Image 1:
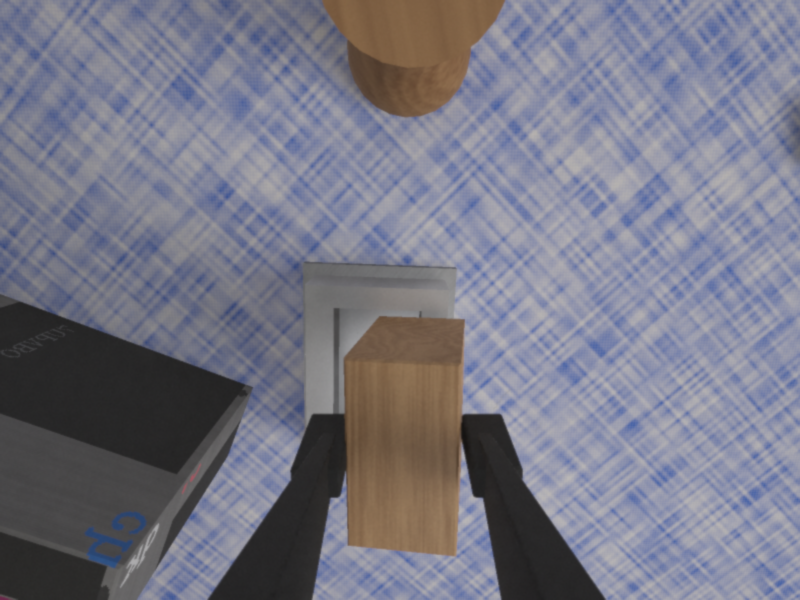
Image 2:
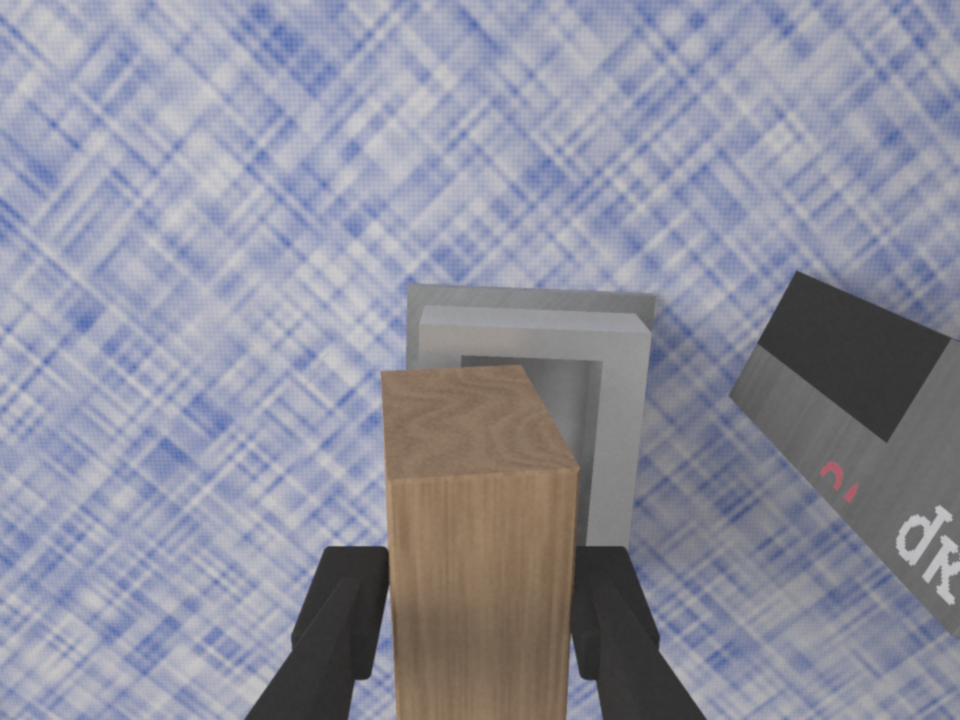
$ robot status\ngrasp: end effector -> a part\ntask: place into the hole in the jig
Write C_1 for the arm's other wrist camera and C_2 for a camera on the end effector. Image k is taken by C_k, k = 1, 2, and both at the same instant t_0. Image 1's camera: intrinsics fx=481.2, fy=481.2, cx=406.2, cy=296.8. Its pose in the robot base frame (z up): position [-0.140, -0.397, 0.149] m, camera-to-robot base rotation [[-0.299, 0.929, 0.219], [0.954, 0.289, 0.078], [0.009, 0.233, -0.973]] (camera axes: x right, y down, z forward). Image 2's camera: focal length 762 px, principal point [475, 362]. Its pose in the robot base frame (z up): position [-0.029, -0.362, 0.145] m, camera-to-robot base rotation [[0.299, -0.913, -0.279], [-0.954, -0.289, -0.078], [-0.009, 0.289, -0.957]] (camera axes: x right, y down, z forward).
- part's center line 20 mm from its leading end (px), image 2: [466, 542]
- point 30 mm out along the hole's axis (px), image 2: [535, 561]
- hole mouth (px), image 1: [375, 382]

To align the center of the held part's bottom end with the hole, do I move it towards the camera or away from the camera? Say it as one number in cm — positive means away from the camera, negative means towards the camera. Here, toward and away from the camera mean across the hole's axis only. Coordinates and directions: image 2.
+0.1
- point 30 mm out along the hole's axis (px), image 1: [368, 434]
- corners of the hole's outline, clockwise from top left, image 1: [333, 308], [421, 311], [414, 450], [333, 448]

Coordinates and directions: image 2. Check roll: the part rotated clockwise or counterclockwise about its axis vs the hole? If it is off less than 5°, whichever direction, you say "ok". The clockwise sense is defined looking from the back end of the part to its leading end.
ok
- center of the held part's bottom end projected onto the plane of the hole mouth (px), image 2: [453, 469]
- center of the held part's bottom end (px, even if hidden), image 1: [421, 390]
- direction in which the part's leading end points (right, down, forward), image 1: [0.14, -0.18, 0.97]
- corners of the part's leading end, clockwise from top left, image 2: [383, 372], [517, 366], [512, 575], [392, 584]
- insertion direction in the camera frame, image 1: [-0.01, -0.23, 0.97]
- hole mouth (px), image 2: [524, 472]
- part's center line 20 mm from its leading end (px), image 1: [412, 421]

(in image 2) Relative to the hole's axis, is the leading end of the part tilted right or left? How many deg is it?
8° left

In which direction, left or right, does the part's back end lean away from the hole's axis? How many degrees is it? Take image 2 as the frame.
8° right

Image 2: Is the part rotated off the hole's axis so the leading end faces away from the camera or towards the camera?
towards

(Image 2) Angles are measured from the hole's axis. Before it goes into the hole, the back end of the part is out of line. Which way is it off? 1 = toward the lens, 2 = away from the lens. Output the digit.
2
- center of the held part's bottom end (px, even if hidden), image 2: [452, 480]
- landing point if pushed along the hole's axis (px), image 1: [420, 383]

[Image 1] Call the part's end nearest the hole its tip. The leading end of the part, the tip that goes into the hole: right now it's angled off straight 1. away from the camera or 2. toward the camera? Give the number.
1

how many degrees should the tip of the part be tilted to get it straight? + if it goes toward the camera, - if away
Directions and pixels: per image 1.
+3°
